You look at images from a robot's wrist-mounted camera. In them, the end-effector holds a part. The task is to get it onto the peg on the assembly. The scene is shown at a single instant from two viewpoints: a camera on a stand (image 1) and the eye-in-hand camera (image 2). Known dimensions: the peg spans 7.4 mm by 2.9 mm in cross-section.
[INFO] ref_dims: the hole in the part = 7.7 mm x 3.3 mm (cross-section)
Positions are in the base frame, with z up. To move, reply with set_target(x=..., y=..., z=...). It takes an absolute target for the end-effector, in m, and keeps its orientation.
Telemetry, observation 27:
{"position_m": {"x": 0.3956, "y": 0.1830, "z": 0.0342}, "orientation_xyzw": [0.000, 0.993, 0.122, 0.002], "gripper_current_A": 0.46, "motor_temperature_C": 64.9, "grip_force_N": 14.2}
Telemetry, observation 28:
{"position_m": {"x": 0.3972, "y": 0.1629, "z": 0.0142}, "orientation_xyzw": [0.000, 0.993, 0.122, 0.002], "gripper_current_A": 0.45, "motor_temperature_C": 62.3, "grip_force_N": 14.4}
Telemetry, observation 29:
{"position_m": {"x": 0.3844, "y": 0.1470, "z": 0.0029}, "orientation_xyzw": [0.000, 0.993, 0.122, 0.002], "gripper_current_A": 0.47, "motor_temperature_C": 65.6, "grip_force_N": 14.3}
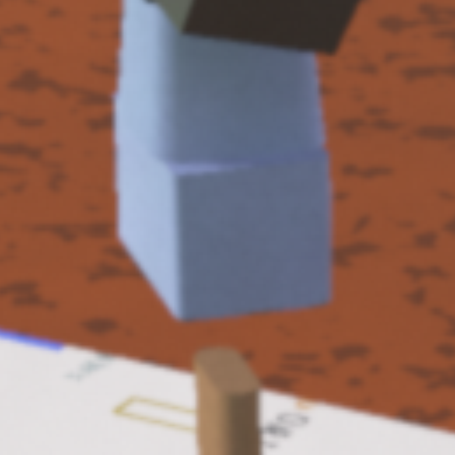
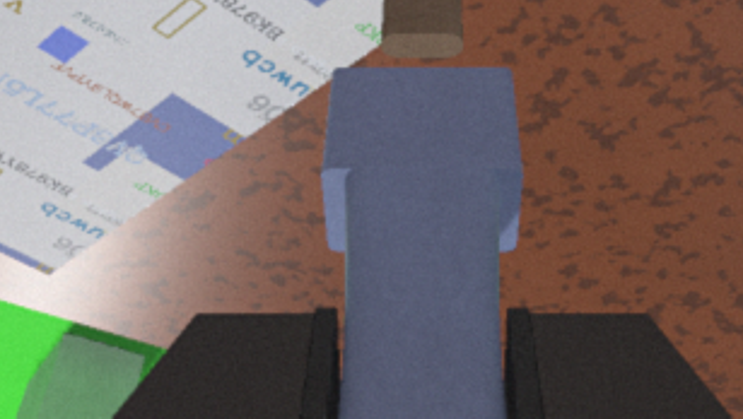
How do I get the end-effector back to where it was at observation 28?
set_target(x=0.3972, y=0.1629, z=0.0142)
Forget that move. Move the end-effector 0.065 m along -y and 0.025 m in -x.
set_target(x=0.3594, y=0.0820, z=0.0029)
